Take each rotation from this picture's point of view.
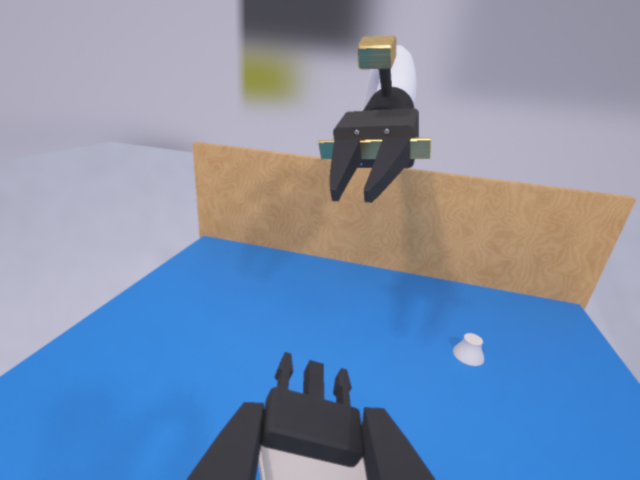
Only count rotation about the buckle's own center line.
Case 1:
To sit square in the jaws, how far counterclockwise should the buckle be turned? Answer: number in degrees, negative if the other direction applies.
17
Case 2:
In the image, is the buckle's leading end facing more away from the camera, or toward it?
Away
